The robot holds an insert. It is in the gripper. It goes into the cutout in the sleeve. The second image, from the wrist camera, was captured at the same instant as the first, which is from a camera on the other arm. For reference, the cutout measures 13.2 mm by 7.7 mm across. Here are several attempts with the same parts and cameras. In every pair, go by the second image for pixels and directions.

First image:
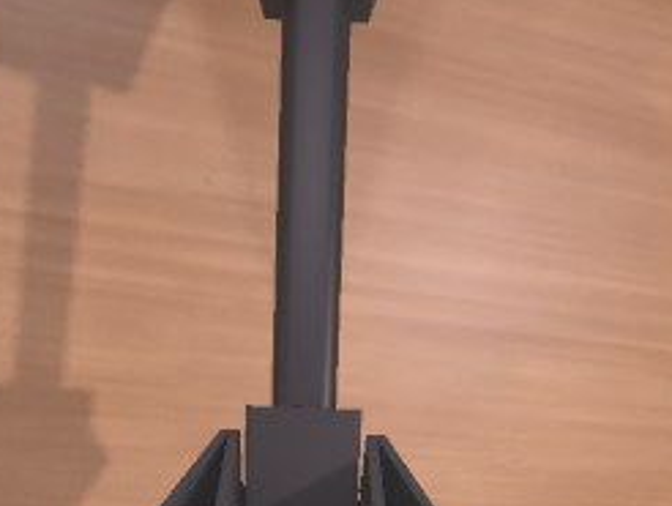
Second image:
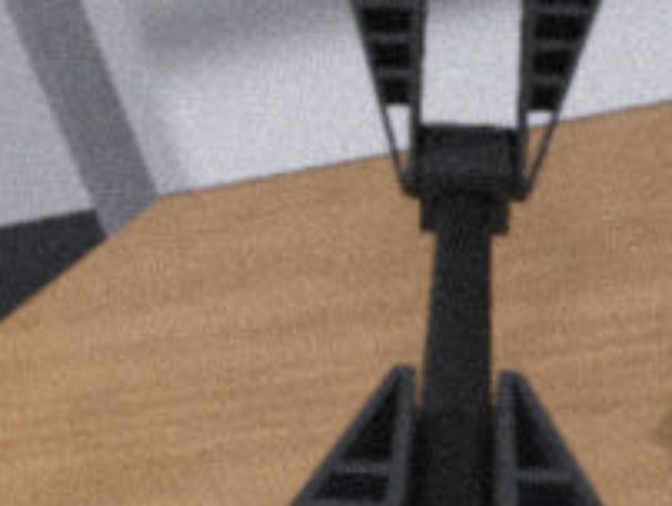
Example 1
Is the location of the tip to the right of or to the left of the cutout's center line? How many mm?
0.0 mm
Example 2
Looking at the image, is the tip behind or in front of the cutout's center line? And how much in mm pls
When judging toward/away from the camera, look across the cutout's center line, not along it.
0.0 mm
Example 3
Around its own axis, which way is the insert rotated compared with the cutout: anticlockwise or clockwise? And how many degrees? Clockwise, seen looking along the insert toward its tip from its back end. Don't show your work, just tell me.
0.0 degrees
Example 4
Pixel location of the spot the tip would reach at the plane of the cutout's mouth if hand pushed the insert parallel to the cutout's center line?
(464, 205)

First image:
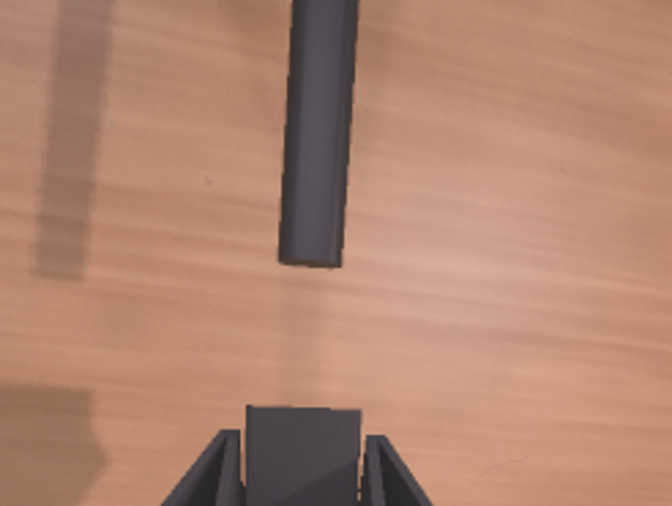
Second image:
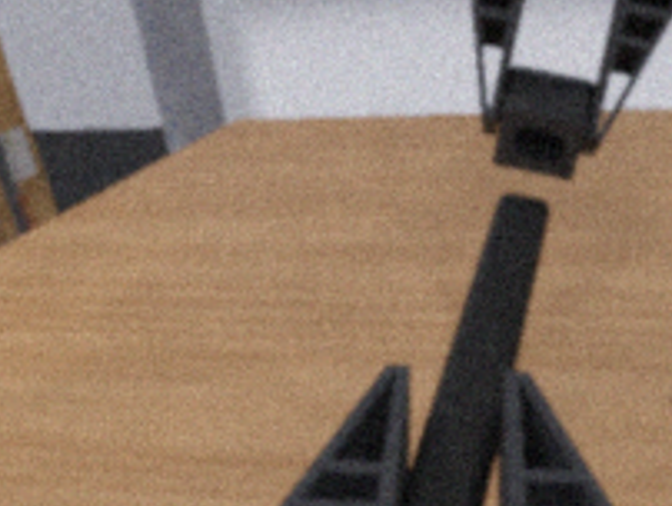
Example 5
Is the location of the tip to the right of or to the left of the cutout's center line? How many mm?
Left, 0.3 mm
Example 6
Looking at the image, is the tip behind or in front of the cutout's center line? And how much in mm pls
Behind, 2.6 mm
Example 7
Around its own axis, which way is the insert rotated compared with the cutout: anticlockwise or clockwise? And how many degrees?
Anticlockwise, 1.5 degrees
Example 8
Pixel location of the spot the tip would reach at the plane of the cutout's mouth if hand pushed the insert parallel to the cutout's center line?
(535, 155)

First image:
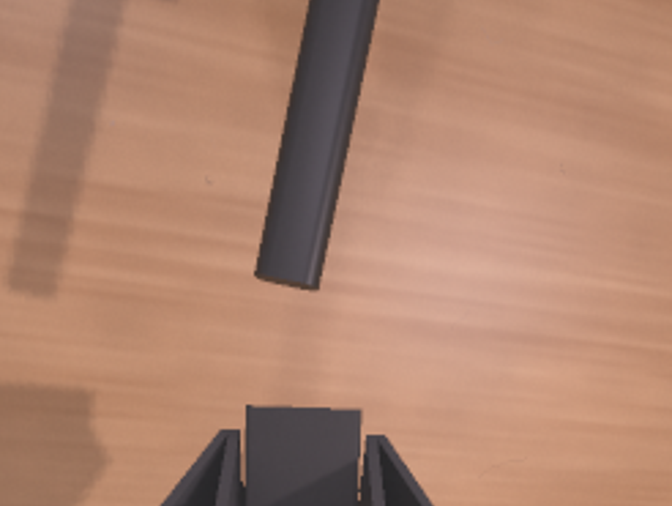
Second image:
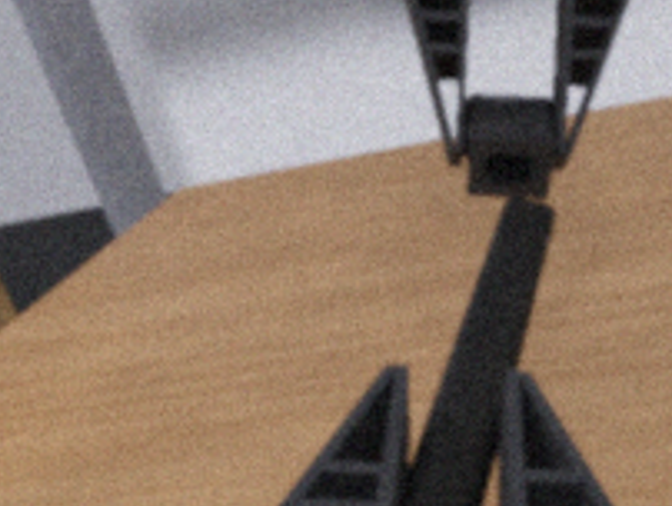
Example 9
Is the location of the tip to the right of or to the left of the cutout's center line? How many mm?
Right, 3.8 mm
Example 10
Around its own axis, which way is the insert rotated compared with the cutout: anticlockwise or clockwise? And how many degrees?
Clockwise, 5.9 degrees
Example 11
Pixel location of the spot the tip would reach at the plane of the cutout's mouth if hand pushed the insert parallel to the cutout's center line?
(525, 168)

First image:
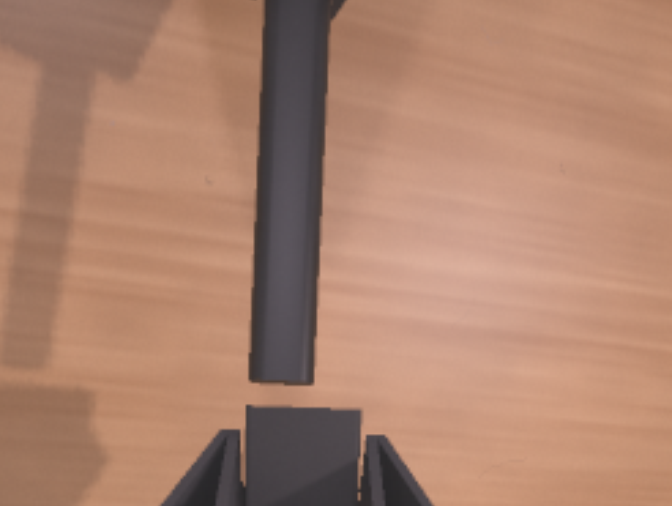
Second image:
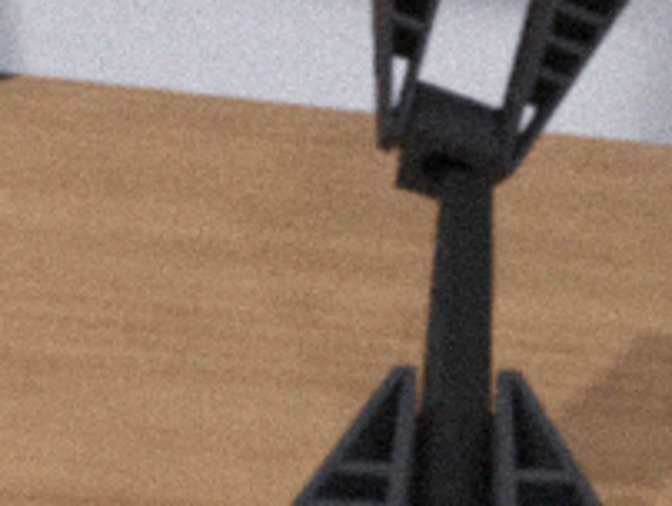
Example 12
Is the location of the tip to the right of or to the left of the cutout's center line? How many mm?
Right, 4.1 mm
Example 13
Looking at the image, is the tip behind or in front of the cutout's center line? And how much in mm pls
Behind, 0.8 mm
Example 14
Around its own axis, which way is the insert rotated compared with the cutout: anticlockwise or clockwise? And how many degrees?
Anticlockwise, 1.8 degrees
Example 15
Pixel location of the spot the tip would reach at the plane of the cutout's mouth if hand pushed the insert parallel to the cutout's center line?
(466, 176)
